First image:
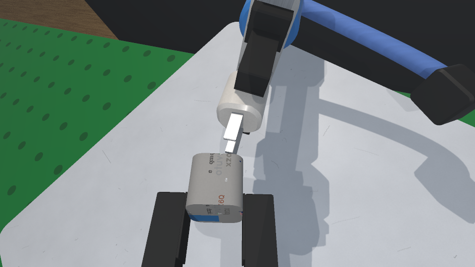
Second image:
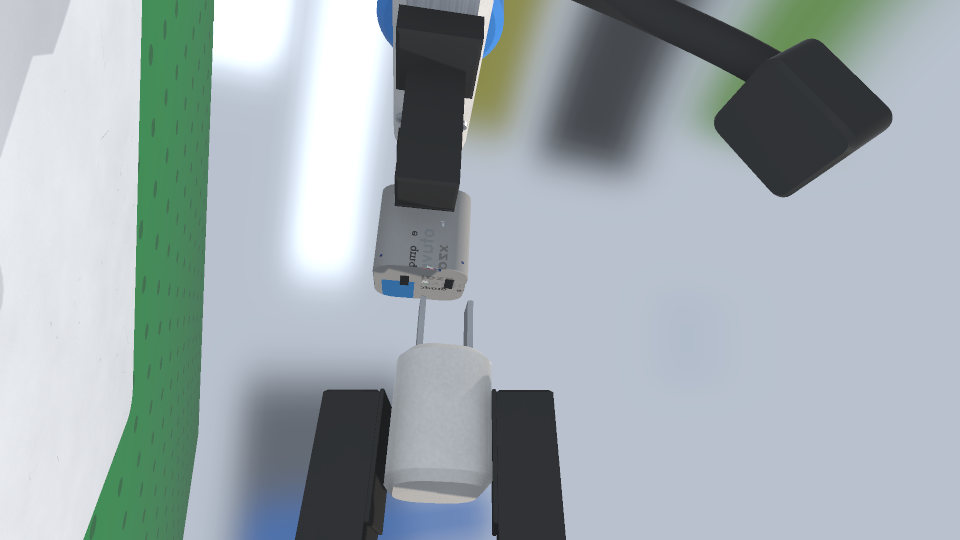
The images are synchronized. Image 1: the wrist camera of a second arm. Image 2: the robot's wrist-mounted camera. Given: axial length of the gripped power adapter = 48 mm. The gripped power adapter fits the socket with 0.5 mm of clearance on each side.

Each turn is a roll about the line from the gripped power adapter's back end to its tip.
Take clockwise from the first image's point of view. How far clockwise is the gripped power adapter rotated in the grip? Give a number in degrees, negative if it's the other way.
-11
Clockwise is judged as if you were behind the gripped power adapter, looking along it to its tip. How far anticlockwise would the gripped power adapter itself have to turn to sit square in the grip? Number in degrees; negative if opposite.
11
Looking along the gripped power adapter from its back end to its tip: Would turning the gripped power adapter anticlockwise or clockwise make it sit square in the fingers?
anticlockwise
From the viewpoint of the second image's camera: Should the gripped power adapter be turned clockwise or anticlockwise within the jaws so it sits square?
anticlockwise
